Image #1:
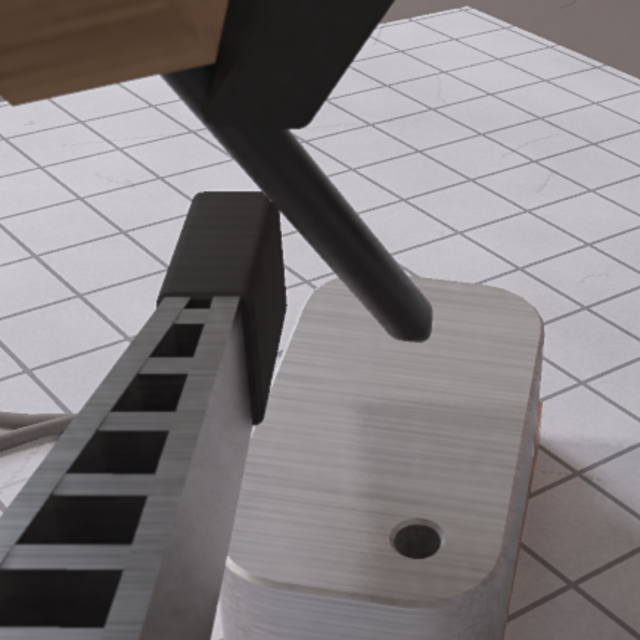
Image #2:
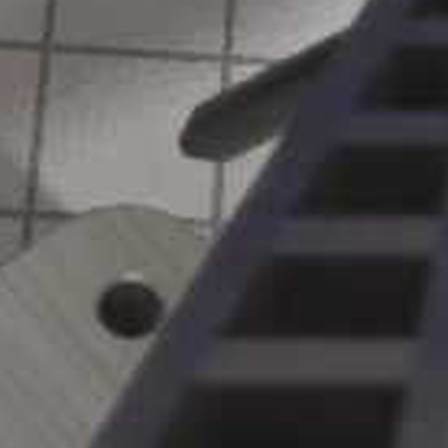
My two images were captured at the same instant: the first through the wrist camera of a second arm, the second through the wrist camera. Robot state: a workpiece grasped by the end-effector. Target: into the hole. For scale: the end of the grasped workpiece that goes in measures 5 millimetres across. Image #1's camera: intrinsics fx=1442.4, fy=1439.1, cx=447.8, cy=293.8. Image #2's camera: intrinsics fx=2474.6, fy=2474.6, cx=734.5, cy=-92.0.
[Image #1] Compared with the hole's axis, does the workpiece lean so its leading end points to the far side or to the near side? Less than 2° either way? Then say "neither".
Far side

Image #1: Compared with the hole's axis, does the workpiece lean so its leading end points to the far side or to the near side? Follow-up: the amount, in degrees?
Far side, 21°

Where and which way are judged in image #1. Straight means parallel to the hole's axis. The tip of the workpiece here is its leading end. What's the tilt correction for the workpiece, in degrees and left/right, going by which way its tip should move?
24° left

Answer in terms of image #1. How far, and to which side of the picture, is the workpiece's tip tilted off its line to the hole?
24° to the right

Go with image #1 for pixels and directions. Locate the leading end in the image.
[421, 332]

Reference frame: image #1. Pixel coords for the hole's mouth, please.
[417, 538]

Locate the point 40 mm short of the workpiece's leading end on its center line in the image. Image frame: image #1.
[211, 85]

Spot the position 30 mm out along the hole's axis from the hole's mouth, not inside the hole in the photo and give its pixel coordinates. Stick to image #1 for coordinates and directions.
[421, 325]

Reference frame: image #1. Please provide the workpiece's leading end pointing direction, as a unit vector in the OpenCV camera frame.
[0.39, 0.49, 0.78]

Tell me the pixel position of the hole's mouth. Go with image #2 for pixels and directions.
[131, 306]

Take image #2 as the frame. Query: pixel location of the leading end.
[189, 145]

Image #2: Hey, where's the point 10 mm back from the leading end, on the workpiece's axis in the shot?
[278, 99]

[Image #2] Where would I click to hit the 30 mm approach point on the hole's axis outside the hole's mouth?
[185, 146]

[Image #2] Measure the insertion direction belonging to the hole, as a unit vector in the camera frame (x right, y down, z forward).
[-0.33, 0.53, 0.78]

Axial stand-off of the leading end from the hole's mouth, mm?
29.5 mm

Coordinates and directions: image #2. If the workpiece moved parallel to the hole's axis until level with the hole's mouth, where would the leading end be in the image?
[136, 301]

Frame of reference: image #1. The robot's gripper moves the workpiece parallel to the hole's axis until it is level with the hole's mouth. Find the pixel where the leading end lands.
[417, 542]
